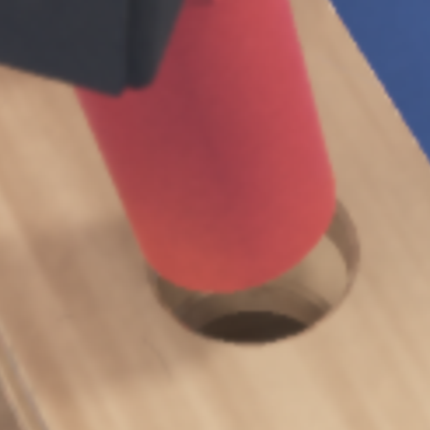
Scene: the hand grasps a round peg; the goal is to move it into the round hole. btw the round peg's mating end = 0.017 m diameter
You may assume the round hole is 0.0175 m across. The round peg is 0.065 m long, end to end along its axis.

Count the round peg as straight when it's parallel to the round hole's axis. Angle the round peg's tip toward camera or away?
away

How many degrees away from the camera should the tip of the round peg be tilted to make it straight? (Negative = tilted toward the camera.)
4.2°

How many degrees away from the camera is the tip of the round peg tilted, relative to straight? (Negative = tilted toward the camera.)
-4.2°

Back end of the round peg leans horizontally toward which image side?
Left

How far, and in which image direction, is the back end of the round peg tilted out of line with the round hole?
11.3° to the left

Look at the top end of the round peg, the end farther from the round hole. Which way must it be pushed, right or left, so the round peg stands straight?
Right

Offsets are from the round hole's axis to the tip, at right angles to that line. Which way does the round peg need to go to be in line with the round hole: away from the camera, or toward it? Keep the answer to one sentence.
It needs to go away from the camera.

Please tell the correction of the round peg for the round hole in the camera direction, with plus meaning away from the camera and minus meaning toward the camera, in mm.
+1.3 mm

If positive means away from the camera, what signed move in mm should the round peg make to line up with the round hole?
+1.3 mm

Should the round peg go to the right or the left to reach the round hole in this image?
The right
